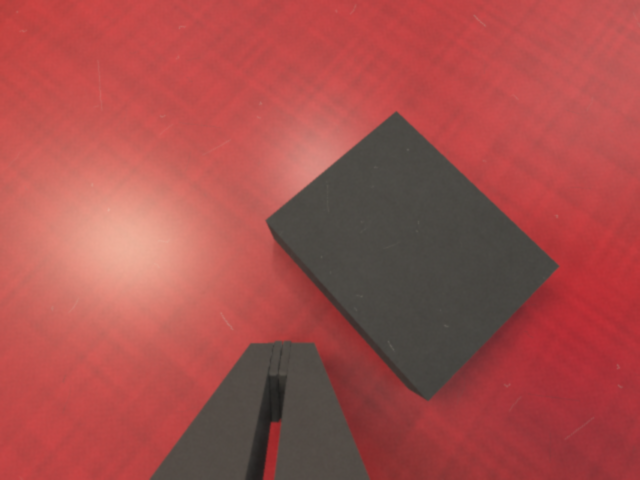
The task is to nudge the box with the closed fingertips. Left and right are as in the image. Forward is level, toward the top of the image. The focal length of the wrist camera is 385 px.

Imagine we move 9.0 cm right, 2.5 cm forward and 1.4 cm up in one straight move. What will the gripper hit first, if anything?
The box

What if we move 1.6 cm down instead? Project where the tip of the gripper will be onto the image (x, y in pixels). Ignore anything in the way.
(287, 359)

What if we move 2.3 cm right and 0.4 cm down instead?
(357, 361)
